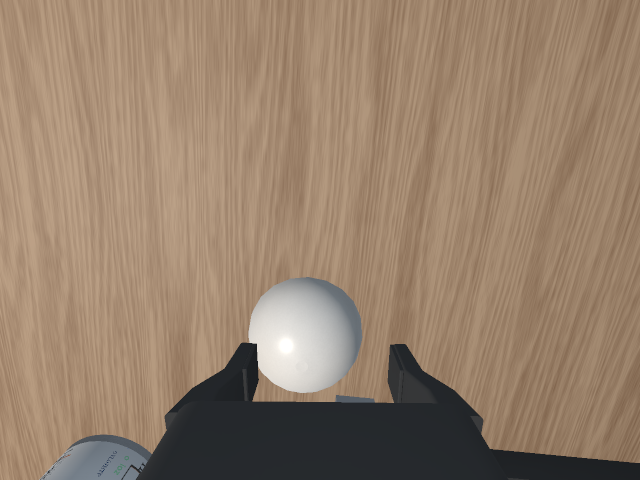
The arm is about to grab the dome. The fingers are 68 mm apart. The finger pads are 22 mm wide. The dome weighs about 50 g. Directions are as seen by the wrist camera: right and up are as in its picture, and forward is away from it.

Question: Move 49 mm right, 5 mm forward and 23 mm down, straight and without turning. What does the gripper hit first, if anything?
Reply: The dome

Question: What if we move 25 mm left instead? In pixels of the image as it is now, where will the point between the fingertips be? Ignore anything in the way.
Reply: (274, 362)
